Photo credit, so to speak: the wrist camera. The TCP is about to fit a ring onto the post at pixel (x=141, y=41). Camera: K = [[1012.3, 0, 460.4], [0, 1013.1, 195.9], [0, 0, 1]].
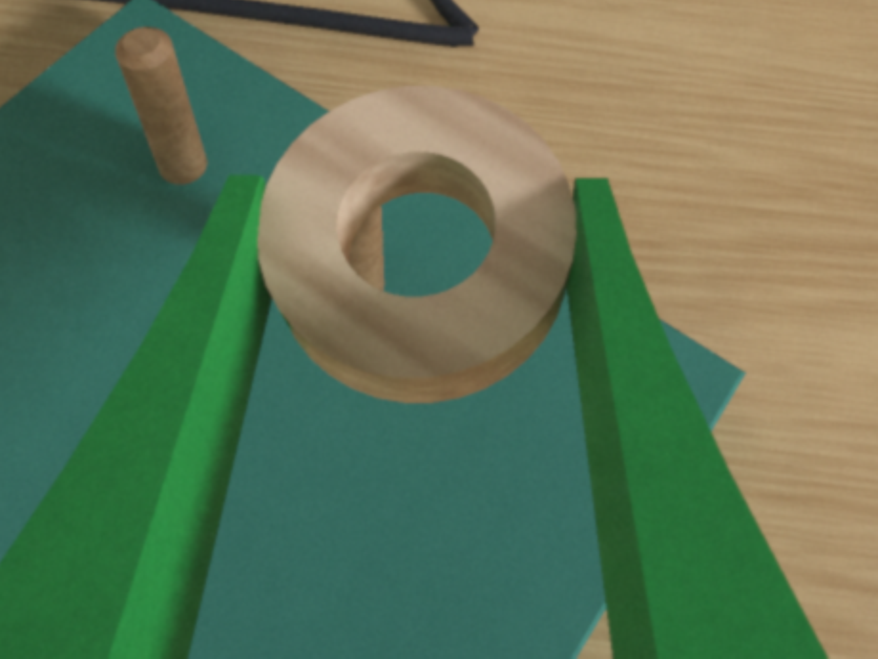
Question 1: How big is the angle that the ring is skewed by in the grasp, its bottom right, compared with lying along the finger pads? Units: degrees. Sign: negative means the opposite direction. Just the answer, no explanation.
+2
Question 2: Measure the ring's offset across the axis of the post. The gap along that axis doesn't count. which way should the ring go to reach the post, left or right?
left
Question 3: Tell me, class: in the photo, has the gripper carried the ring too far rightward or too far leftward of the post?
It has carried it too far rightward.
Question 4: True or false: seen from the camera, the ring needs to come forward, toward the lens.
False
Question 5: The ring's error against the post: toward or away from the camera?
Toward
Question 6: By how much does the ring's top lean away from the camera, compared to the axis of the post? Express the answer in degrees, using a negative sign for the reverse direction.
-5
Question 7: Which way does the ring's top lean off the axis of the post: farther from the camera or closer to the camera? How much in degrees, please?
Closer, 5°
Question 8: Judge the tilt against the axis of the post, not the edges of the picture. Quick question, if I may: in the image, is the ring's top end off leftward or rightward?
It is off 5° leftward.
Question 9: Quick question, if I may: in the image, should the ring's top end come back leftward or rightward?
It should come back 5° rightward.
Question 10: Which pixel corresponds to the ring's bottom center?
[422, 258]
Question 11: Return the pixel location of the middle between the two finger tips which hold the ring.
[420, 226]
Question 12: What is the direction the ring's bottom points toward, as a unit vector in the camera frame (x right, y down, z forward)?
[0.02, 0.43, 0.90]
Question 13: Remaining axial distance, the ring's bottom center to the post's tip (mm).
8 mm
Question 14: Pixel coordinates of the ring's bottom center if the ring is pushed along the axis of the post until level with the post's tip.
[421, 288]
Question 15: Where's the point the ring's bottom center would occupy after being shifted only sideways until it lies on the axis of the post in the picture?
[128, 3]
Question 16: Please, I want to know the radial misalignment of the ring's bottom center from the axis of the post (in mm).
58 mm
